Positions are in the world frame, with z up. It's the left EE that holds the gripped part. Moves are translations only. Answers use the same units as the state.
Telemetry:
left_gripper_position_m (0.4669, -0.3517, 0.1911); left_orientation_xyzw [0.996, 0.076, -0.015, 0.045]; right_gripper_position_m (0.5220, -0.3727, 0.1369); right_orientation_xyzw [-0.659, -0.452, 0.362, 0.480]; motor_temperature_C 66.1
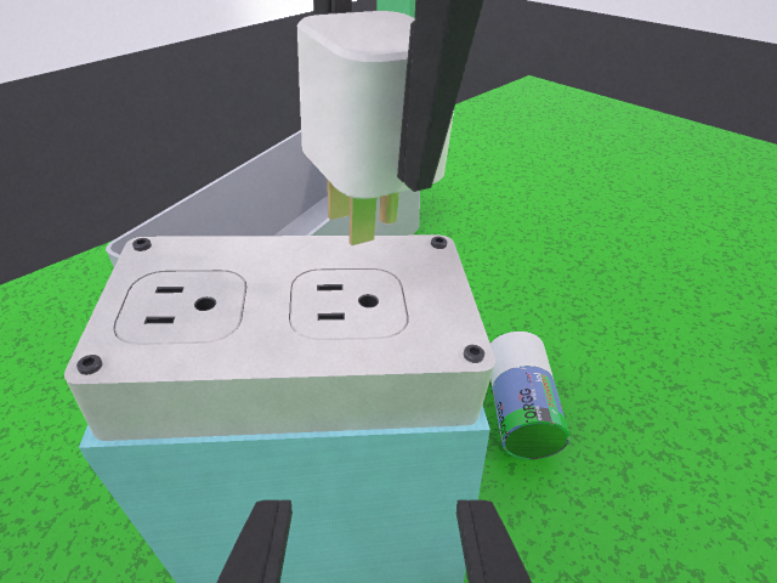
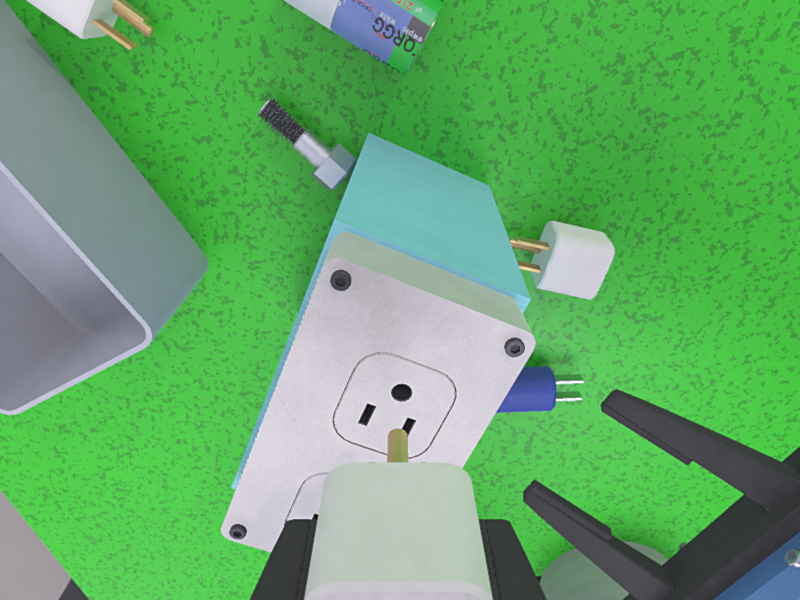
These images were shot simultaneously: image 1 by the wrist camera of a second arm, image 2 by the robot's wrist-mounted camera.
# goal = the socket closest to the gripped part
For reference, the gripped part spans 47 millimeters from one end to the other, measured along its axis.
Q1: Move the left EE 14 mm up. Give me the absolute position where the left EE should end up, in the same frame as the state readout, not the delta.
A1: (0.4669, -0.3517, 0.2051)
